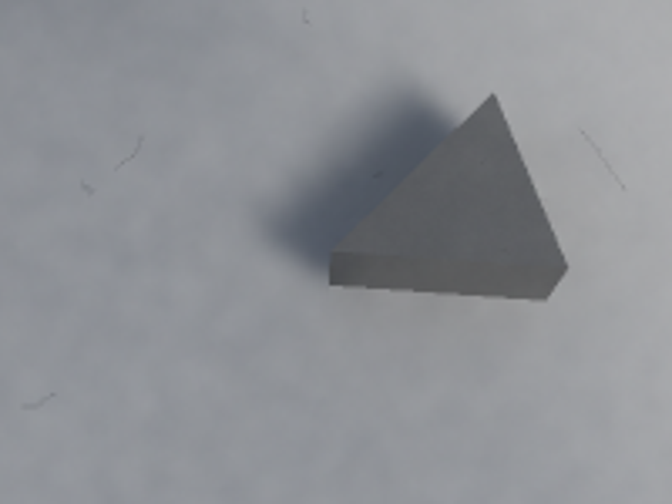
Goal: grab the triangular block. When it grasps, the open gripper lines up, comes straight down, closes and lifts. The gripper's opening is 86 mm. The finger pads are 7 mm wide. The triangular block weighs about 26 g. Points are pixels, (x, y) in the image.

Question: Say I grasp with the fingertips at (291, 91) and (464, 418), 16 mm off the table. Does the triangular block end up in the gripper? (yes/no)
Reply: yes
